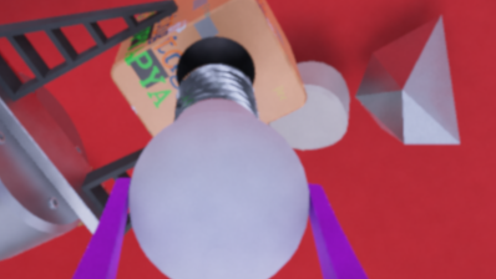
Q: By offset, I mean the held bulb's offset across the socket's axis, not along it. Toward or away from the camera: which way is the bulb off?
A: Away from the camera

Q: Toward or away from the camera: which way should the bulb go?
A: Toward the camera

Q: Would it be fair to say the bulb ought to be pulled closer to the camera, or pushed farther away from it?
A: pulled
